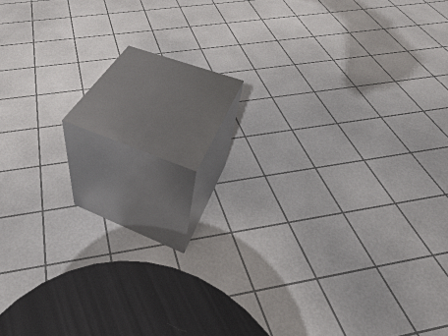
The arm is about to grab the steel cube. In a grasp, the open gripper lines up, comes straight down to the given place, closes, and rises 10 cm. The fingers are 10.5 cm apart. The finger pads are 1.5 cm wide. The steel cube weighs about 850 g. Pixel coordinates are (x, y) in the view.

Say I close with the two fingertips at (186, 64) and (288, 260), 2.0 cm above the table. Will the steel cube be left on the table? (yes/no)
yes
